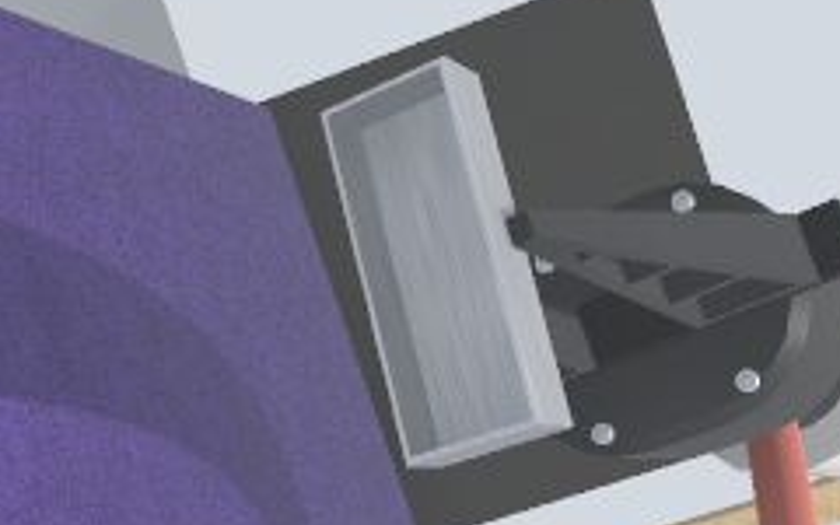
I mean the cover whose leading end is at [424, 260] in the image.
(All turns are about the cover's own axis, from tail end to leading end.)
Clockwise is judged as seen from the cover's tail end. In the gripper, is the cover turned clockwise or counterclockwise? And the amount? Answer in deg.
3° counterclockwise
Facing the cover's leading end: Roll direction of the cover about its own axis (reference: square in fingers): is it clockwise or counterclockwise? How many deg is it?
3° clockwise
